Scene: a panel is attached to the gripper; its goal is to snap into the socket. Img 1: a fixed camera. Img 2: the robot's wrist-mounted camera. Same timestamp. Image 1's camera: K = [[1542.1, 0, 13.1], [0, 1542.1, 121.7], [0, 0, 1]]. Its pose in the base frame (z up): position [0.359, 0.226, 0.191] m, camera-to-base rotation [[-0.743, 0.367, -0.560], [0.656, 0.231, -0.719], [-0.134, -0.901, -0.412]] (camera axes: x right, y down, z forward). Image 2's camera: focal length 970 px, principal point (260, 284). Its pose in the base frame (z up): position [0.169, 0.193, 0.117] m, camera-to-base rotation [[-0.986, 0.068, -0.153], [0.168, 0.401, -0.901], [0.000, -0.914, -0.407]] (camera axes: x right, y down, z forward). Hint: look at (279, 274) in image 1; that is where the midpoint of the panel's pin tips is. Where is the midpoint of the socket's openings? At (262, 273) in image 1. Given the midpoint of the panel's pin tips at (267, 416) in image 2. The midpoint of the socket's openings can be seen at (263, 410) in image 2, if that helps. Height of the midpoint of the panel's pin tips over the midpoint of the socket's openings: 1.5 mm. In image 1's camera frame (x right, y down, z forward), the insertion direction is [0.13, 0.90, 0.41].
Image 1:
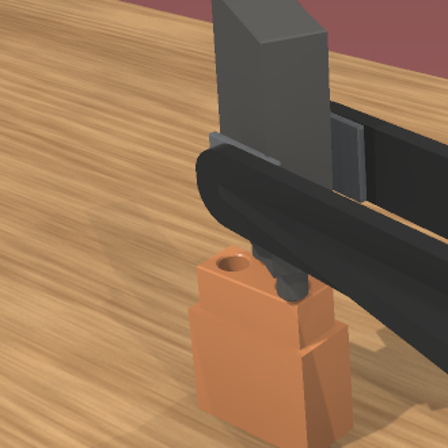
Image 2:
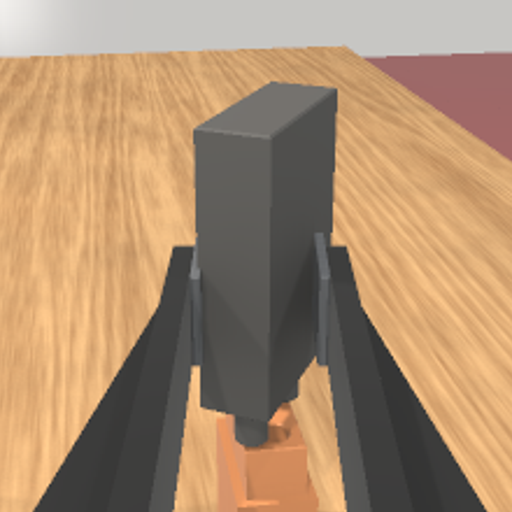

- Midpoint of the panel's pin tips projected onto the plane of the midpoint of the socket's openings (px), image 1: (280, 280)
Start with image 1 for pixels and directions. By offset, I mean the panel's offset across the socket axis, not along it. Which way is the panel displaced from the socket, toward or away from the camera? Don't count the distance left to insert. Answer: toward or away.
toward
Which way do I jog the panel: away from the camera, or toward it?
away
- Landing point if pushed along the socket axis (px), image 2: (267, 423)
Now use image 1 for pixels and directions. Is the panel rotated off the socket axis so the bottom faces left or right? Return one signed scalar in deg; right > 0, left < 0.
-1
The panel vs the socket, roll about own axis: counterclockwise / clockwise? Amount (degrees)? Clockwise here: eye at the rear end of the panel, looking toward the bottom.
32° clockwise
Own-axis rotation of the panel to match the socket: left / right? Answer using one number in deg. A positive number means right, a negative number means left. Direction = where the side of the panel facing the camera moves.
+32
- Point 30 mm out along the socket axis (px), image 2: (264, 276)
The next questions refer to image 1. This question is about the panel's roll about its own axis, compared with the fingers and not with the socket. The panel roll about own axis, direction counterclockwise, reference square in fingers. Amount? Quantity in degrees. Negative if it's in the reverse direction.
-22
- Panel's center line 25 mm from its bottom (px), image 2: (268, 304)
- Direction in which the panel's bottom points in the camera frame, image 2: [0.00, 0.90, 0.43]
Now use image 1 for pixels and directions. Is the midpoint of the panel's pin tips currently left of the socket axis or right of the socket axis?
Right
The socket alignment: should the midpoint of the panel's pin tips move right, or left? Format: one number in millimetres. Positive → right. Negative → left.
-3.7
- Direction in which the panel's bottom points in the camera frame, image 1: [0.12, 0.90, 0.43]
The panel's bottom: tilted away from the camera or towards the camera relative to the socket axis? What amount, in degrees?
1° away
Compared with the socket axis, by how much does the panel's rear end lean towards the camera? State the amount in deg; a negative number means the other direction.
+1
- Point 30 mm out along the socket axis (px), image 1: (253, 152)
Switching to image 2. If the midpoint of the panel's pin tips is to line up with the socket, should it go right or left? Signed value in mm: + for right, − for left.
-0.8
